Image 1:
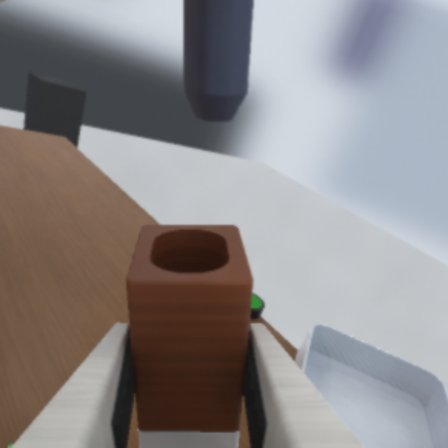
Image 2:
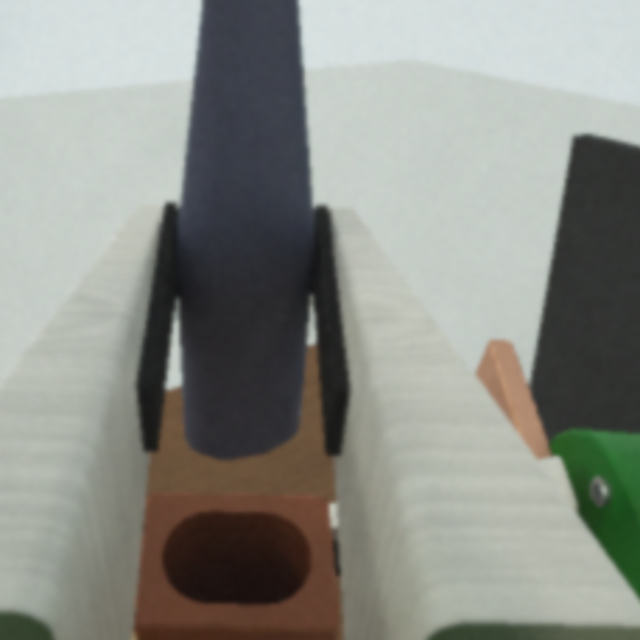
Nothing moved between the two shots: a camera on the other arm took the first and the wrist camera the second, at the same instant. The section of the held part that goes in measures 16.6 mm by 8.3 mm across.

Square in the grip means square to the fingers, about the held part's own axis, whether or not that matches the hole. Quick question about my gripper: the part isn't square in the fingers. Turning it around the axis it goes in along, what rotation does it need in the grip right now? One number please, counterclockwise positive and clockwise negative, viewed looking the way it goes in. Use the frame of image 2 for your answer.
-14.0°

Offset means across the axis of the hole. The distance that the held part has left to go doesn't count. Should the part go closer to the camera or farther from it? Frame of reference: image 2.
Closer

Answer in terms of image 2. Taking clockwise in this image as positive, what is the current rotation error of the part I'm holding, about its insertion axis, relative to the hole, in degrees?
-14.0°
